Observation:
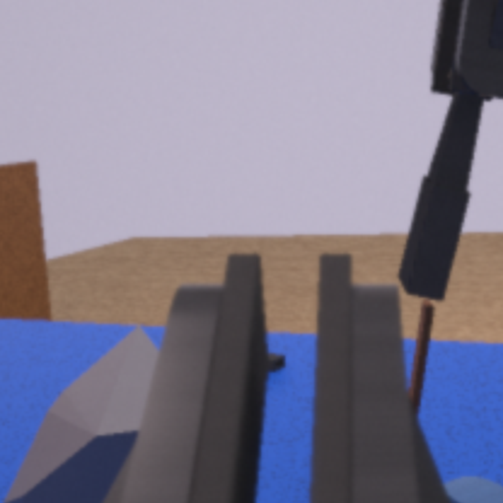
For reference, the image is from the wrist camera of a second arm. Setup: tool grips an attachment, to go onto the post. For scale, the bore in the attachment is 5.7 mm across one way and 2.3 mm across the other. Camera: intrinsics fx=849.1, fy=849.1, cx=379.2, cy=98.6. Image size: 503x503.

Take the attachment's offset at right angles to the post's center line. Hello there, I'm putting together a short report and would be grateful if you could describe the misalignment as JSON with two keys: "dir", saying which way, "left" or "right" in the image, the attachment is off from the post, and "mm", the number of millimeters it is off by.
{"dir": "left", "mm": 2.1}

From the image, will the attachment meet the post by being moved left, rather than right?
No

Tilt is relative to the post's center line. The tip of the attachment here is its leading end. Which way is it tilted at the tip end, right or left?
left

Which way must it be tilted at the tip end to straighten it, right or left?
right

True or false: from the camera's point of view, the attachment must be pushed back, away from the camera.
True
